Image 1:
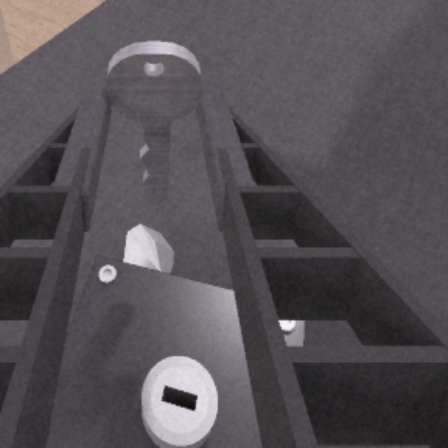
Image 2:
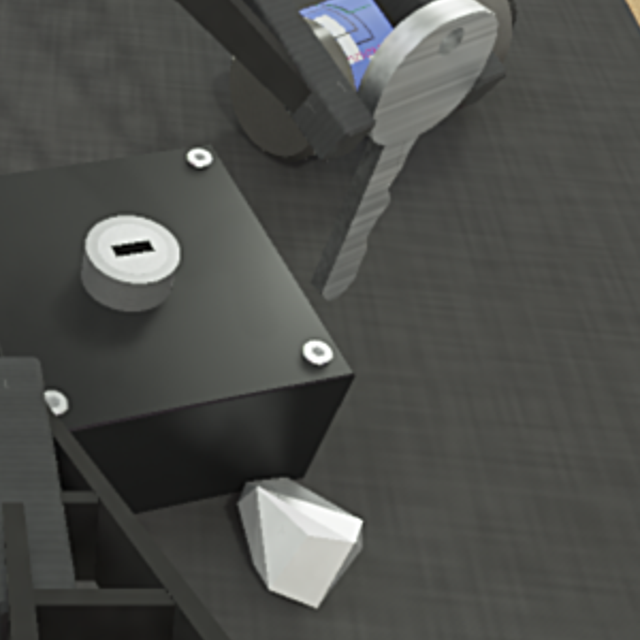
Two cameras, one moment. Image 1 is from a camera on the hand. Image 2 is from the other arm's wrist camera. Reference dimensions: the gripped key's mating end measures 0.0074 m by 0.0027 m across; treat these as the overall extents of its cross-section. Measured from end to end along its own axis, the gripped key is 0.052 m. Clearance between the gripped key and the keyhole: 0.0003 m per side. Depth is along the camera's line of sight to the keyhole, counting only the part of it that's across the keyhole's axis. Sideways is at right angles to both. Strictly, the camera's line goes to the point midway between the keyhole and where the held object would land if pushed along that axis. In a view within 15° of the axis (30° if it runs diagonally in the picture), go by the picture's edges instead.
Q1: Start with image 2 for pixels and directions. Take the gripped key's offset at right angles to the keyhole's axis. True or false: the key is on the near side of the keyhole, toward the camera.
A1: True
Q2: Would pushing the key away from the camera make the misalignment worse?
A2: No
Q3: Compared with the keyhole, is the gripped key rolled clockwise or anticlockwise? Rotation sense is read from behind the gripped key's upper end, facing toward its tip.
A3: Anticlockwise
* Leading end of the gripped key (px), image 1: (154, 201)
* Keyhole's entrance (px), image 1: (179, 398)
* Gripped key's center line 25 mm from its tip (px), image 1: (154, 138)
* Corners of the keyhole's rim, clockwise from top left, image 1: (164, 385), (197, 395), (195, 411), (161, 401)
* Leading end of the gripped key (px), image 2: (328, 293)
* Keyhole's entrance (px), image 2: (132, 248)
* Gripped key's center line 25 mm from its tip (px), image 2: (380, 172)
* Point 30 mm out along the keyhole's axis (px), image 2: (160, 123)
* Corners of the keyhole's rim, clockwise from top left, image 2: (109, 245), (149, 239), (155, 251), (115, 258)
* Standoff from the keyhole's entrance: 21.9 mm
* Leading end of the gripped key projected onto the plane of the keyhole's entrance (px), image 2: (291, 378)
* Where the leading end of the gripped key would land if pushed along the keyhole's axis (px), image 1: (154, 243)
